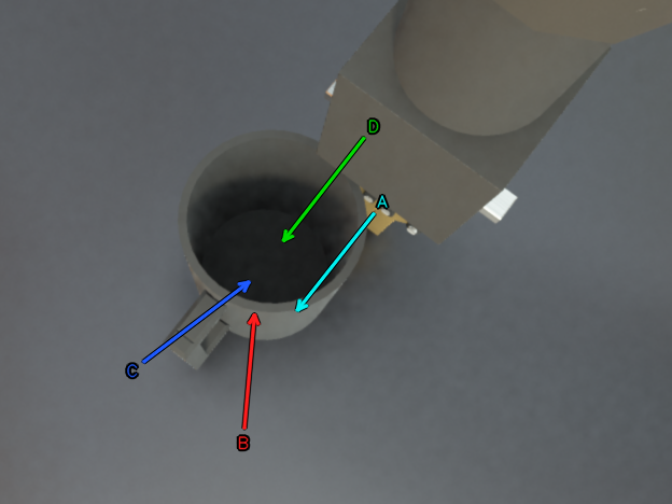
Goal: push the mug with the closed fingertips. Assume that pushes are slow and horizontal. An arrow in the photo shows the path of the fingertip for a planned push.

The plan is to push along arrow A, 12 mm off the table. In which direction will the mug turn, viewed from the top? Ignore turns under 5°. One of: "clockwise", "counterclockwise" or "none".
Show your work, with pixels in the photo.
The push goes from (373, 214) to (297, 309).
In the photo, it goes mostly down.
The center of mass is at (259, 262). Projected to the push's height, it's at (258, 276).
The push's line passes right of the center of mass.
Pushing down, right of the center of mass, turns it clockwise.
Answer: clockwise
